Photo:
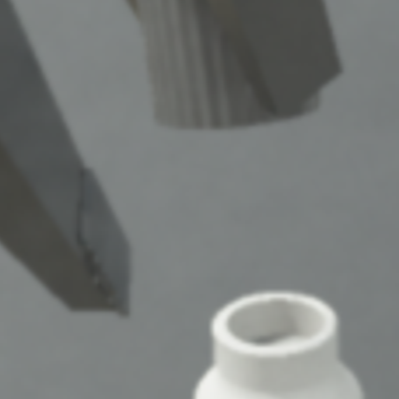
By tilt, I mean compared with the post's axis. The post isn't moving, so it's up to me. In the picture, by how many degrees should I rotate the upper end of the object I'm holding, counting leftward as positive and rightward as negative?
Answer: -4°
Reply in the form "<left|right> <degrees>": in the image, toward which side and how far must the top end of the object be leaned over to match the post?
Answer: right 4
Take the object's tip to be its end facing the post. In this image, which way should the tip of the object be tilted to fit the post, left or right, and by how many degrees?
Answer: Left, 4 degrees
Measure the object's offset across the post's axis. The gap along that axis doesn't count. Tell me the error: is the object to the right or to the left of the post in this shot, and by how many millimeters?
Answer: To the left, 5 millimeters
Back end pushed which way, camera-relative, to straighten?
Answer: Toward the camera.
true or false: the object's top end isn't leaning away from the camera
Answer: false
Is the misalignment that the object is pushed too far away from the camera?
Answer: Yes
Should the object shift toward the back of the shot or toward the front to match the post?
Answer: Toward the front
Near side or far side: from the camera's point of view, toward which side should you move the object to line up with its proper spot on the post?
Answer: Near side
